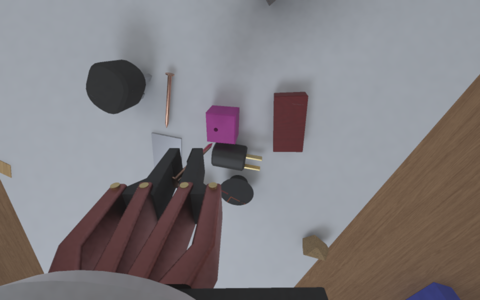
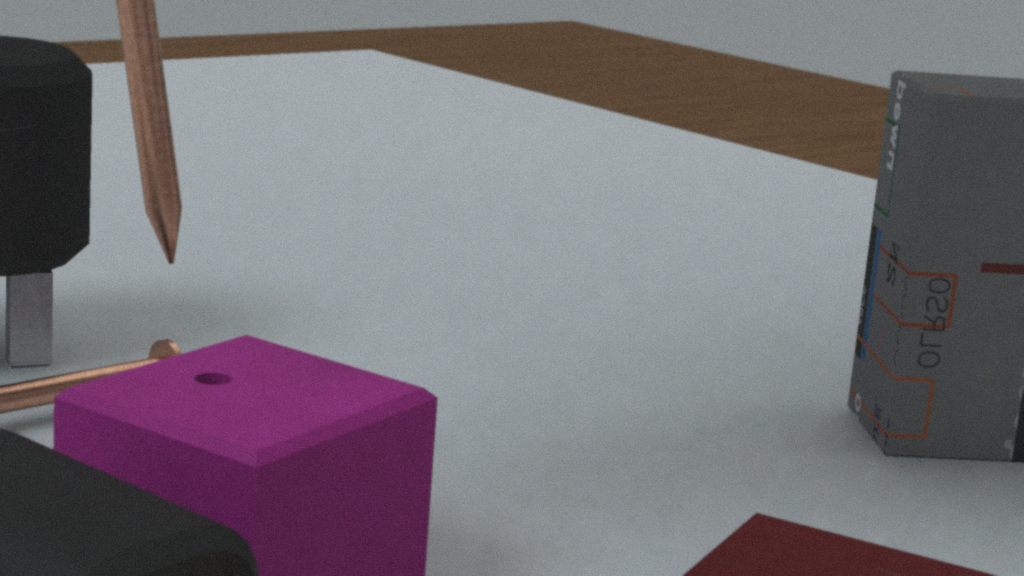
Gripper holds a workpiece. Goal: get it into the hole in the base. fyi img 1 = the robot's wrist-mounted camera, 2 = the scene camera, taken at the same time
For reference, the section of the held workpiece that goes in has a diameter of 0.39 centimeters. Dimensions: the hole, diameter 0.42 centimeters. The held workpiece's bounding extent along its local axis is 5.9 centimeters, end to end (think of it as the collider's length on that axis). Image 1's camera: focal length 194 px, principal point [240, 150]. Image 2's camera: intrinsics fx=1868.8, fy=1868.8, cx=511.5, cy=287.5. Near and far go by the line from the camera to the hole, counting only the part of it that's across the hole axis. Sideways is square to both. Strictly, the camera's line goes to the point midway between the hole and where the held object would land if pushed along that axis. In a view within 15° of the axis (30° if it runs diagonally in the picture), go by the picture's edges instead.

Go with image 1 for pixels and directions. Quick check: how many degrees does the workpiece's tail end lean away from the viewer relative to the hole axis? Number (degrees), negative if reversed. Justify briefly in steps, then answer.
Tip at [212, 143]
50 mm back along its center line: [180, 174]
If it were straight, that would be at [194, 175]
The difference has a component of 6.2 px away from the viewer
At about 1.07 px/mm, that's 6.2 / 1.07 = 5.8 mm
Its tail end leans asin(5.8 / 50) = 7° that way, so its tip points toward the viewer
Final answer: 7
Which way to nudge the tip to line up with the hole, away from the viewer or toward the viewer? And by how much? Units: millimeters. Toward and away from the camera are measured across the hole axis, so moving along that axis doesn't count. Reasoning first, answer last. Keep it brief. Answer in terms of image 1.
Image 1: tip at [212, 143], hole at [215, 129]
Image 2: tip at [171, 263], hole at [213, 378]
Let g be the gap along the axis, d the offset away from image 1's camera, and s the offset to the right in image 1
s ≈ 3.6 mm
In image 1 it looks 12.3 mm out along the axis: 0.46 g + 0.89 d - 0.02 s = 12.3
In image 2 it looks 12.0 mm out along the axis: 0.95 g - 0.11 d - 0.3 s = 12.0
Solving: g = 14.5 mm, d = 6.4 mm
Final answer: Toward, 6.4 mm
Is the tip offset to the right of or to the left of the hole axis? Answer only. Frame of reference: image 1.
Right
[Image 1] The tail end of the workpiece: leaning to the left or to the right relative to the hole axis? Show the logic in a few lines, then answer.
Tip at [212, 143]
50 mm back along its center line: [180, 174]
If it were straight, that would be at [194, 175]
The difference has a component of 12.1 px to the left
At about 1.44 px/mm, that's 12.1 / 1.44 = 8.4 mm
Its tail end leans asin(8.4 / 50) = 10° that way, so its tip points to the right
Final answer: Left
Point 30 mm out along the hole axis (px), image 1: [207, 143]
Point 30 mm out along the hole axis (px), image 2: [222, 112]
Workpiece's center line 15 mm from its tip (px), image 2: [152, 122]
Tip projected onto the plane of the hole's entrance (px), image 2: [167, 393]
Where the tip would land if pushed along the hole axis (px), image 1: [216, 136]
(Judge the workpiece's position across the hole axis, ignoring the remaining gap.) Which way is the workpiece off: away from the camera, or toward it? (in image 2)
toward
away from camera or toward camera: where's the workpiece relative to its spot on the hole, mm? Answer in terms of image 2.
toward camera, 5.4 mm
